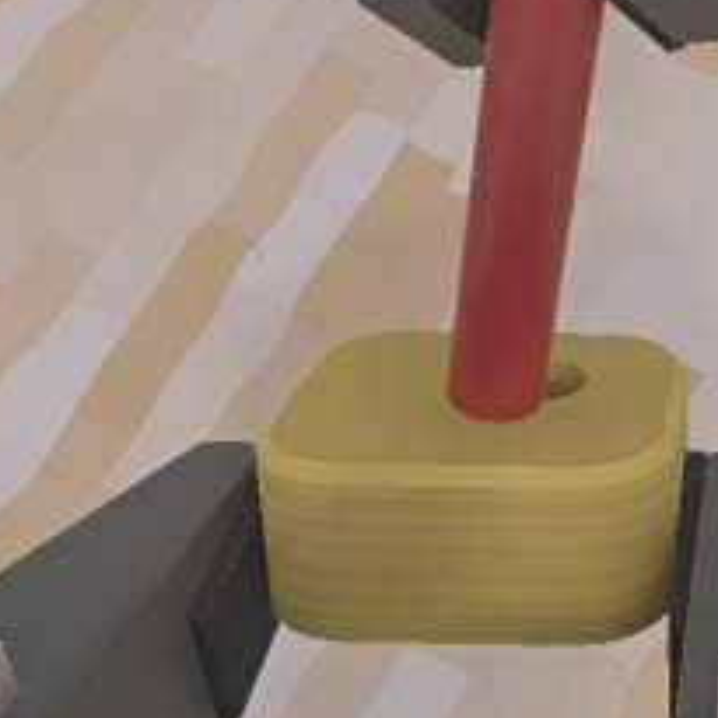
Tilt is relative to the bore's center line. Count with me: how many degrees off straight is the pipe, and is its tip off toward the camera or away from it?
10.6 degrees, away from the camera.
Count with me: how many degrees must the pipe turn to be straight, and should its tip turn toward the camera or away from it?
10.6 degrees, toward the camera.
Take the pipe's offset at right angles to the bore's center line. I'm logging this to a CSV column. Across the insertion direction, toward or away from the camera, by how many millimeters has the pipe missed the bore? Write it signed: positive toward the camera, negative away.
5.8
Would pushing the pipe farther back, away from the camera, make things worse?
No
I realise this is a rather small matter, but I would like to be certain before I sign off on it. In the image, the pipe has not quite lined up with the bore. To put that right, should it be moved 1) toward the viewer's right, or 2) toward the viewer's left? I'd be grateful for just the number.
1
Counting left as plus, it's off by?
4.1 mm
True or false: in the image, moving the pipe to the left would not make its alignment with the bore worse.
False
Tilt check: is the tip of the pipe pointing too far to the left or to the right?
left
